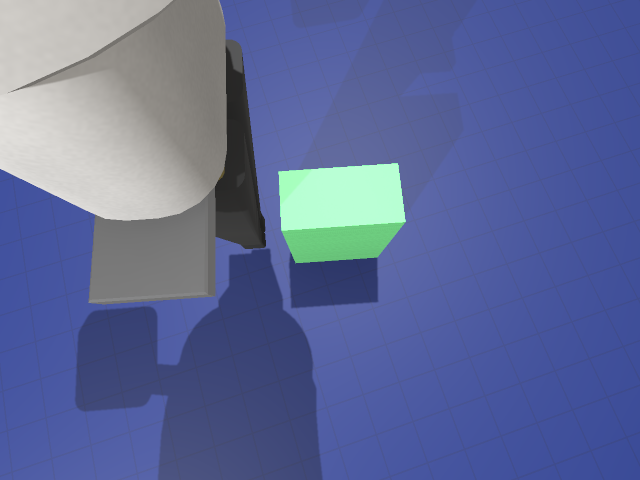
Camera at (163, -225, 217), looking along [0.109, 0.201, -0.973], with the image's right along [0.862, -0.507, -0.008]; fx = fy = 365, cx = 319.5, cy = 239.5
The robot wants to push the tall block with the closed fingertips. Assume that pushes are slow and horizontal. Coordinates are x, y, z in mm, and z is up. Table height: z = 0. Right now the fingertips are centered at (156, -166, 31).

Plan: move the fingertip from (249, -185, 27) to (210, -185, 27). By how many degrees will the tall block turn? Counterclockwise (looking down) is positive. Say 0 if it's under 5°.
0
